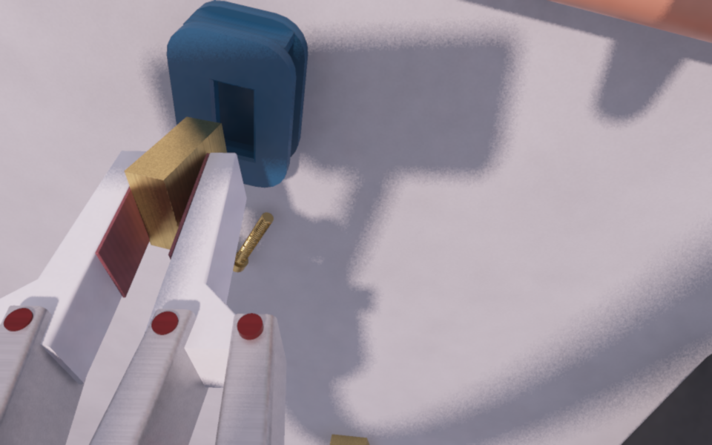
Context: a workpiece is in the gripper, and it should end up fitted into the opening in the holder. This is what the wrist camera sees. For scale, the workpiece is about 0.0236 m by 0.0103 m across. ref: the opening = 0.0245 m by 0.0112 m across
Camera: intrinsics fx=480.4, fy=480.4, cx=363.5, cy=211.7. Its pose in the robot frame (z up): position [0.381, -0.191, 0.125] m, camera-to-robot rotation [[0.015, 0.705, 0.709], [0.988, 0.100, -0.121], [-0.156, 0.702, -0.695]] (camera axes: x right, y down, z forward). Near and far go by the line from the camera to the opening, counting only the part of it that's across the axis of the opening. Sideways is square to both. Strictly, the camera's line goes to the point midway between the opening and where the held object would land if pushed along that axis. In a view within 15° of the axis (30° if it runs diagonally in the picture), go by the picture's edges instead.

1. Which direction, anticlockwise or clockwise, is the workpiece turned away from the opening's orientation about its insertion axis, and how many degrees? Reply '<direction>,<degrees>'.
anticlockwise,9

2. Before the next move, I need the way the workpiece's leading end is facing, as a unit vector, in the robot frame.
[0.09, 0.12, -0.99]

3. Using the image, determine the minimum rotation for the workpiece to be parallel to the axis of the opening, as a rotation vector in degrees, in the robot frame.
[-7, 5, 0]

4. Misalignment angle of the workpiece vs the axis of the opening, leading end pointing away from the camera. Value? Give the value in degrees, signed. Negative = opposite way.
0

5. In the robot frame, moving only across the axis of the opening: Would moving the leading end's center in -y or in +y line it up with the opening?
+y

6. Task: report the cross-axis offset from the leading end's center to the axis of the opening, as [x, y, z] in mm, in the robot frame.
[-4.8, 4.0, 0.0]

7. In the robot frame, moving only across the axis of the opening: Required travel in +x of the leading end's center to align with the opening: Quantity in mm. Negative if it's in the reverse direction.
-5

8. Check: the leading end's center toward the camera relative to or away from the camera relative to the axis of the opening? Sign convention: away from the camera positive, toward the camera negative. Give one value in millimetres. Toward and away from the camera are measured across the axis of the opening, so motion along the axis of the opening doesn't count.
+6

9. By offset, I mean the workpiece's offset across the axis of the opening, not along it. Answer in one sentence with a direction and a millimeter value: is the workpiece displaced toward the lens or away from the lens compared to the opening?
It is displaced 6 mm away from the lens.

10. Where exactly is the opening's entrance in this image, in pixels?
[233, 123]

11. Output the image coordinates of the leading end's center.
[211, 156]

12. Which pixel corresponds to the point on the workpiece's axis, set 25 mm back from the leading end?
[159, 212]

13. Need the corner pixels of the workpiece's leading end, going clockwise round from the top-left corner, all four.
[186, 116], [221, 123], [234, 193], [203, 186]

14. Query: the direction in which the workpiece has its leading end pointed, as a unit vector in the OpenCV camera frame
[0.28, -0.62, 0.73]

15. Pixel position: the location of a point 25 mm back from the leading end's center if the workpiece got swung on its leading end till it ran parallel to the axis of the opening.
[173, 220]

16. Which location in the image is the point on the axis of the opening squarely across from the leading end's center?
[221, 144]

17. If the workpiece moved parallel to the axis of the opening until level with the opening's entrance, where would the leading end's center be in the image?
[224, 136]
